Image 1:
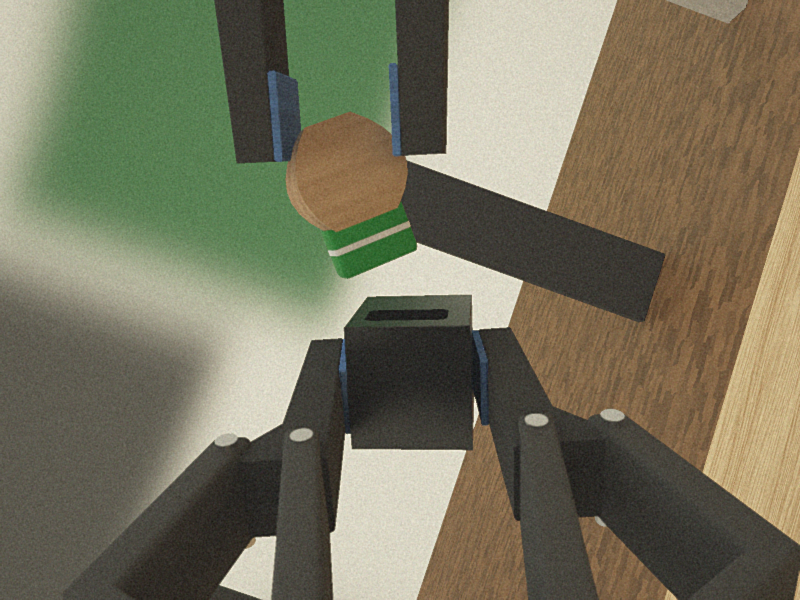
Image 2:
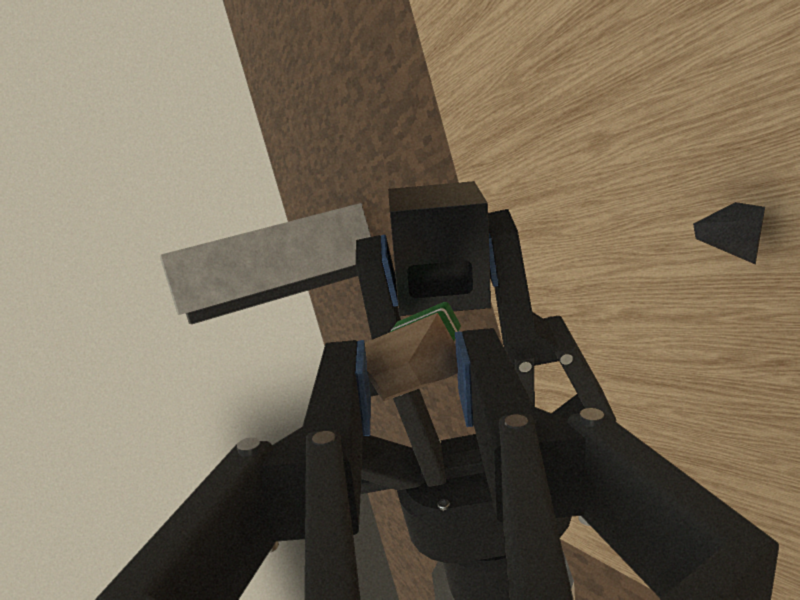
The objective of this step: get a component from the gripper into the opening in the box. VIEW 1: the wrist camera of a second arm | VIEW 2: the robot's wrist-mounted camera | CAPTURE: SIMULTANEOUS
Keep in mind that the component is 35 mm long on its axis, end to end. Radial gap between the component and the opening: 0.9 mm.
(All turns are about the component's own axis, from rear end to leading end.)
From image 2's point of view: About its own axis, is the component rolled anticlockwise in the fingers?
yes

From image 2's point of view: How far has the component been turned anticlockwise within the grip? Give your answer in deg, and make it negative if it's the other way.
25.4

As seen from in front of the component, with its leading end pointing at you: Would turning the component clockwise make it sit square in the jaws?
no

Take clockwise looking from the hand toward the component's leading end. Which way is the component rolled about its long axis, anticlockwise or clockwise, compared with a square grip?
anticlockwise
